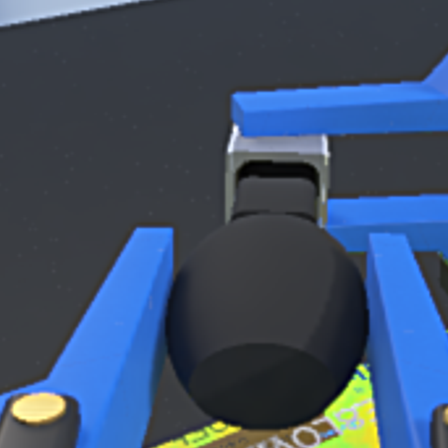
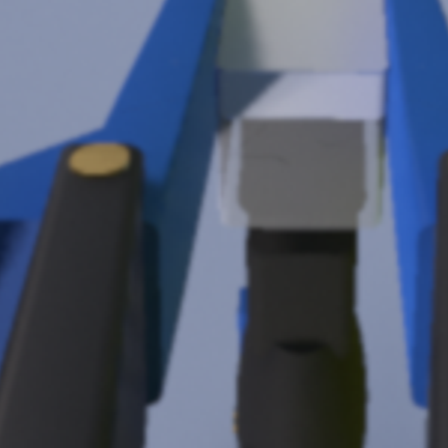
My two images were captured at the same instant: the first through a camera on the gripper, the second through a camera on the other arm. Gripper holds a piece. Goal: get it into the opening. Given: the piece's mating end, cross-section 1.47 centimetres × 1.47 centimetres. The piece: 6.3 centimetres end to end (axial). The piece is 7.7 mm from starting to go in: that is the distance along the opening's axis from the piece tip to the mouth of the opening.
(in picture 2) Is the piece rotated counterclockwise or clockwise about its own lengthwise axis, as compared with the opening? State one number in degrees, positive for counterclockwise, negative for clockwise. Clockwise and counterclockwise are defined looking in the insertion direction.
0
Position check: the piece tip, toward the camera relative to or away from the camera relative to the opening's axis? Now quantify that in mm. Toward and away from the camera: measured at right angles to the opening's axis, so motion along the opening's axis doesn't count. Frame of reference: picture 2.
0.0 mm
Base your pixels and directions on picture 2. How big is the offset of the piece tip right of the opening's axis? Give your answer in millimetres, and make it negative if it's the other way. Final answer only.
0.0
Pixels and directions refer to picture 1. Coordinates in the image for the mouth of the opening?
[276, 201]
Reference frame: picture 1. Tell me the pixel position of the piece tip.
[275, 214]
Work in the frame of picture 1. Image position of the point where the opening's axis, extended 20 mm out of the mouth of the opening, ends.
[274, 238]
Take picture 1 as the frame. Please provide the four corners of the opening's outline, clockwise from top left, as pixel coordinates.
[238, 162], [316, 164], [314, 238], [237, 236]
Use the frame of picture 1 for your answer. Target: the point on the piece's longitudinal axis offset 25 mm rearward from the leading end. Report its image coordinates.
[271, 267]
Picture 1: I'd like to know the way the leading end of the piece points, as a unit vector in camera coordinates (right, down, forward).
[0.00, -0.25, 0.97]
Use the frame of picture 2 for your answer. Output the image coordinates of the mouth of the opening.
[303, 169]
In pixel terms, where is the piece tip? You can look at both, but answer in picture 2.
[302, 212]
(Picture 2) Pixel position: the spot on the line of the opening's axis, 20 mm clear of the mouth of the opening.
[302, 278]
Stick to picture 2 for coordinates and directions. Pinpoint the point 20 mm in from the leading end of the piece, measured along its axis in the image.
[302, 316]
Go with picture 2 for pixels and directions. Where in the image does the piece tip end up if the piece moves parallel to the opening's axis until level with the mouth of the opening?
[303, 169]
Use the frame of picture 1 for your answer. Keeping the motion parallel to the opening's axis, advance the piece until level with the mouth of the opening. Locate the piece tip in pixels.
[276, 201]
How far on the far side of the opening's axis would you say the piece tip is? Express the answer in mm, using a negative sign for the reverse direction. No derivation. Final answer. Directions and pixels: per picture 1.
0.0
